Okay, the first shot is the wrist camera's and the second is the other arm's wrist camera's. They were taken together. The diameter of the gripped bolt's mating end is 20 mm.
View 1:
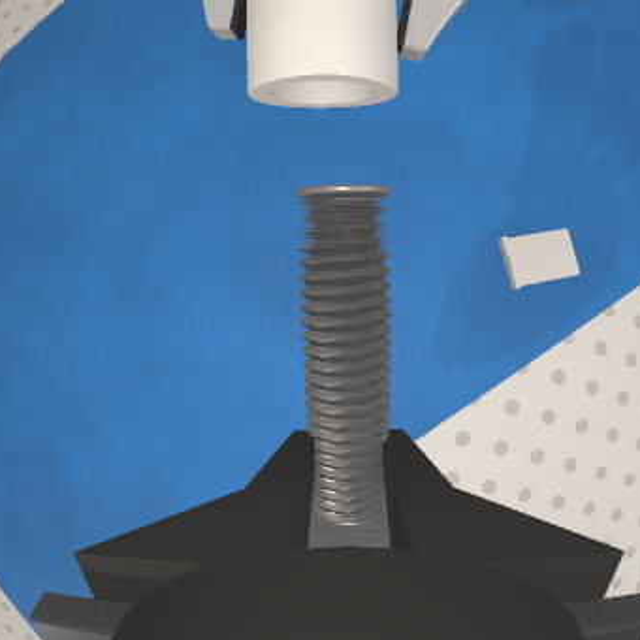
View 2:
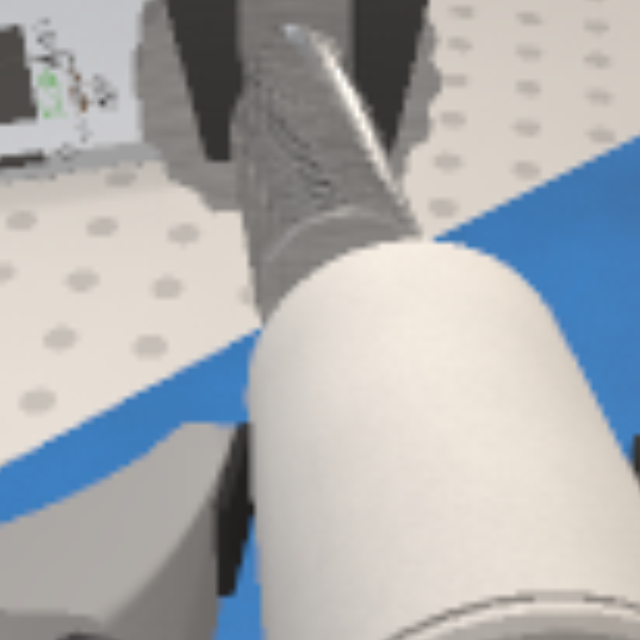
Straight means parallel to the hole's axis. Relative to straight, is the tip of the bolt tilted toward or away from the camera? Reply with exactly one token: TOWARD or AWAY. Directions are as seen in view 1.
AWAY
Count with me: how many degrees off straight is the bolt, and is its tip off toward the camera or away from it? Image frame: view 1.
2 degrees, away from the camera.
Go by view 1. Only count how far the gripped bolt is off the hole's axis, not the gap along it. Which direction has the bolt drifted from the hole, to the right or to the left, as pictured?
It has drifted to the right.
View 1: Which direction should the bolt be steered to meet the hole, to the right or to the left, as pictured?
It should be steered to the left.
